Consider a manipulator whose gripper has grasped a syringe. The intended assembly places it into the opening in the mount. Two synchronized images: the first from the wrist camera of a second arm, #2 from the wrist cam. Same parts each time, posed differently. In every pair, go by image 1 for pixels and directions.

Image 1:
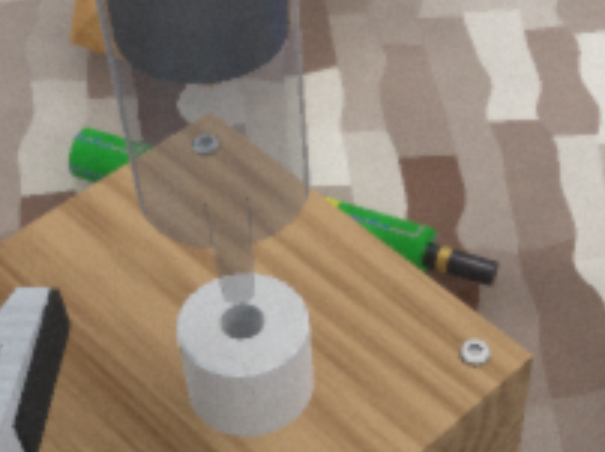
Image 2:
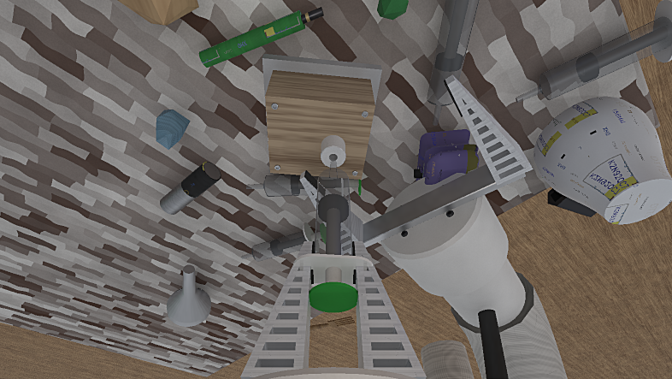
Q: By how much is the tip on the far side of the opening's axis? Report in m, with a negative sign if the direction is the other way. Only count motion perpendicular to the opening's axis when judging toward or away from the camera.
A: -0.0001
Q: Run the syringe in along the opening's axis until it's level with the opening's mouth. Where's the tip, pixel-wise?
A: (242, 322)
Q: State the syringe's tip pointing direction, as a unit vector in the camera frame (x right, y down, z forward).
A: [-0.04, 0.62, 0.78]

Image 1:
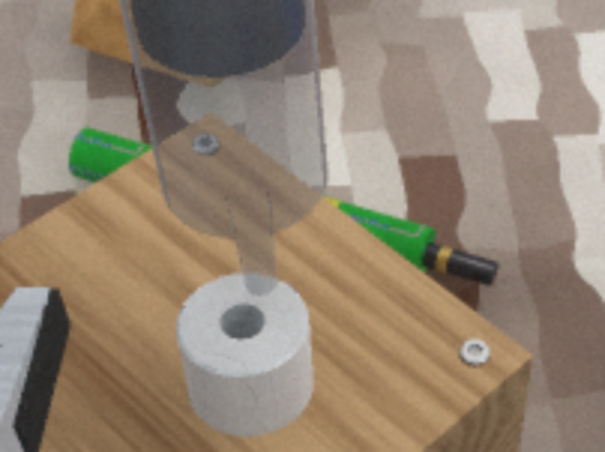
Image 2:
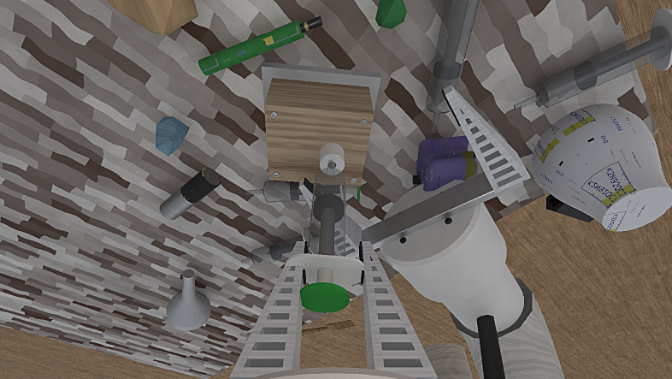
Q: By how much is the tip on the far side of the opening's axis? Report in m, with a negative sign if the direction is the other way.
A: 0.0032
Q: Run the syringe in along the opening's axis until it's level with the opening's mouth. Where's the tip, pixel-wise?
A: (262, 298)
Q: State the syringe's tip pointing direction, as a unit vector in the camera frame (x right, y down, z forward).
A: [-0.02, 0.63, 0.77]

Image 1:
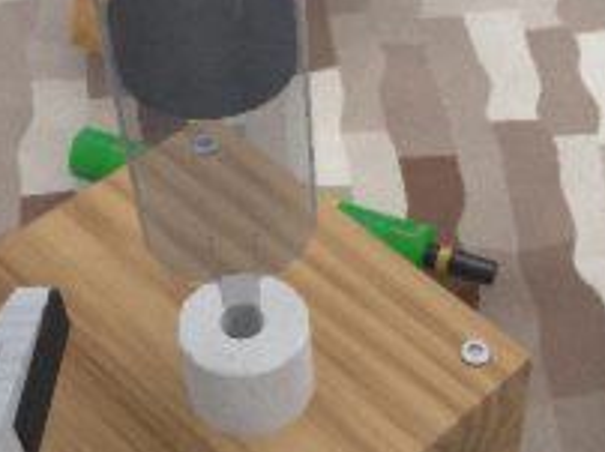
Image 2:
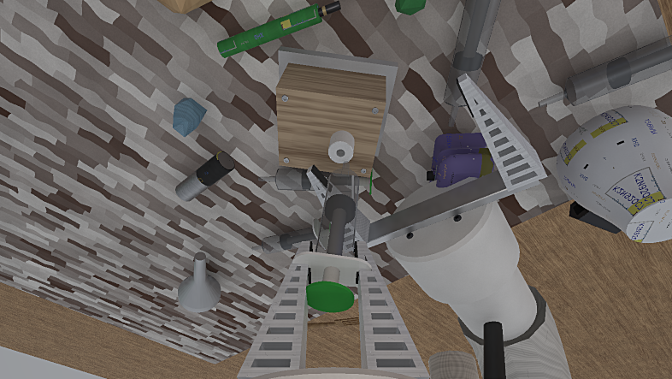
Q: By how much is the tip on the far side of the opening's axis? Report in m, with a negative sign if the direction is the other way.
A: -0.0053
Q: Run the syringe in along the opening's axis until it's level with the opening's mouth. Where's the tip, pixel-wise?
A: (248, 355)
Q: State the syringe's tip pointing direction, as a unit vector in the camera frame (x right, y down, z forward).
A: [-0.04, 0.63, 0.78]
